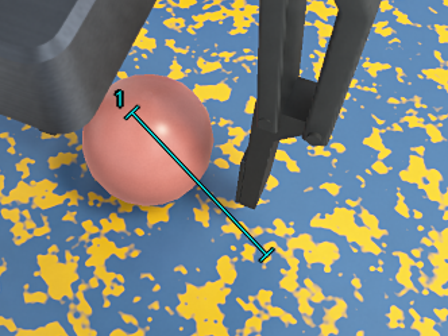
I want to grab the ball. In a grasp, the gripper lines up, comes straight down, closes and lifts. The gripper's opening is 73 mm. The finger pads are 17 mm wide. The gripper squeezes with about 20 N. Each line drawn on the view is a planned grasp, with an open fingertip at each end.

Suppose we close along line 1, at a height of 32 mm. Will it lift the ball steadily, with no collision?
No
